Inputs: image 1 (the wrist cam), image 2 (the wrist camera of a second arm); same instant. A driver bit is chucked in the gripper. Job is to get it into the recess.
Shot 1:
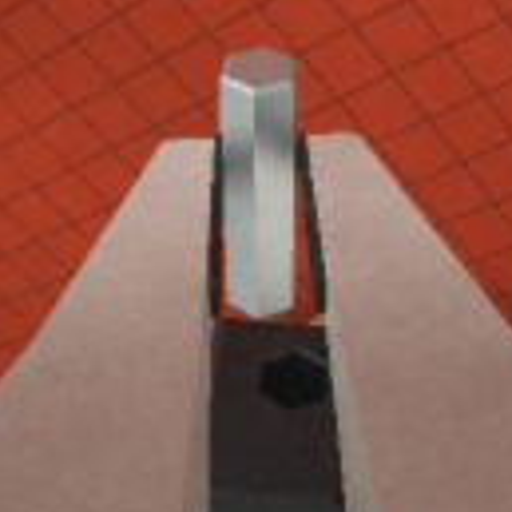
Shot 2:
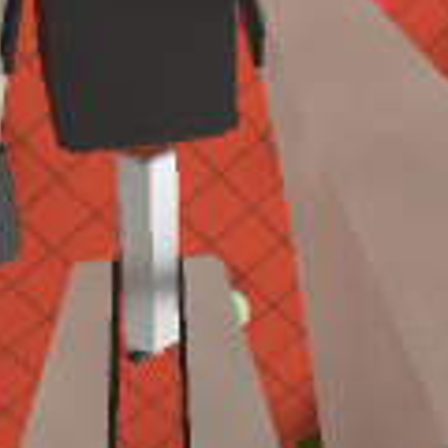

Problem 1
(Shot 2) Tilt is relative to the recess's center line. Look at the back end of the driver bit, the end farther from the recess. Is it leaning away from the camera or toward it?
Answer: Away

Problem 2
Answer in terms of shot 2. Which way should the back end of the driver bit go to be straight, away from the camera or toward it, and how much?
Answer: Toward the camera, 2.7 degrees.

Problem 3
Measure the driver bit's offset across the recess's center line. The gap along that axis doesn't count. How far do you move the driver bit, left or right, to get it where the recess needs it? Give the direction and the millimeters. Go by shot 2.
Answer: 4.3 mm left

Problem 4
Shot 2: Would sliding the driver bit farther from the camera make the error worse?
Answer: Yes

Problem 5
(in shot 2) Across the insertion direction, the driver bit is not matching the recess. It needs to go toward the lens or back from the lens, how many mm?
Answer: Toward the lens, 5.4 mm.

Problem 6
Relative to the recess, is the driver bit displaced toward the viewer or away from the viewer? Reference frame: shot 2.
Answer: Away from the viewer
